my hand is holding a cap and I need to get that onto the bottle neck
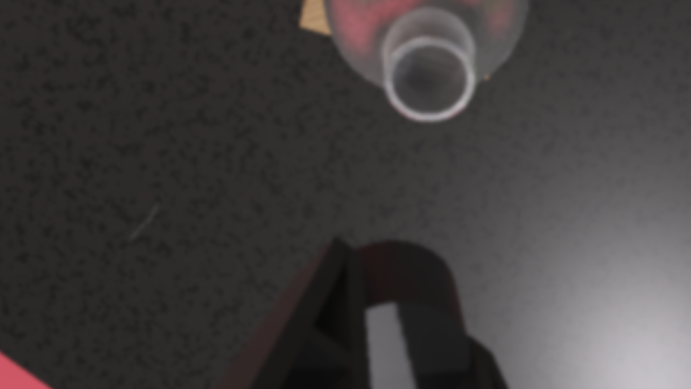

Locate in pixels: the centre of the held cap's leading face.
(388, 294)
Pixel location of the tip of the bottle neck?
(429, 80)
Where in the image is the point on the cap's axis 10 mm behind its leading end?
(395, 338)
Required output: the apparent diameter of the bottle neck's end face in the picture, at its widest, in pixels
92
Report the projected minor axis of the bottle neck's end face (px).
84
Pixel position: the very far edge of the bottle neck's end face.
(430, 122)
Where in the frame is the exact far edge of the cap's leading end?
(390, 347)
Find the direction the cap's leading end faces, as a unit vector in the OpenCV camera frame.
[-0.09, -0.55, 0.83]
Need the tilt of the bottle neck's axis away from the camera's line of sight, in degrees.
25
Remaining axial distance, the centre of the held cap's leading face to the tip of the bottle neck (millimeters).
44.0 mm
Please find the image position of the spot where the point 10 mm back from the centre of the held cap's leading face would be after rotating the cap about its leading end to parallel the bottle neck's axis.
(388, 335)
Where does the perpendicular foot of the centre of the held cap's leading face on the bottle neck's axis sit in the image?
(436, 214)
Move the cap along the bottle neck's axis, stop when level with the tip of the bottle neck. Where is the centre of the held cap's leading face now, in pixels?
(390, 151)
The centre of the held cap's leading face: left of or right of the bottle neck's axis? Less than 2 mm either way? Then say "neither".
Left
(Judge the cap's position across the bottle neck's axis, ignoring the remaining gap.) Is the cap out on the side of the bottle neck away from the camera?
Yes
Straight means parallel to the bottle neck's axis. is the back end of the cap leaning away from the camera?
yes
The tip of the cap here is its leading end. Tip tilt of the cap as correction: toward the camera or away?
As correction, the tip should be tilted 3° away from the camera.
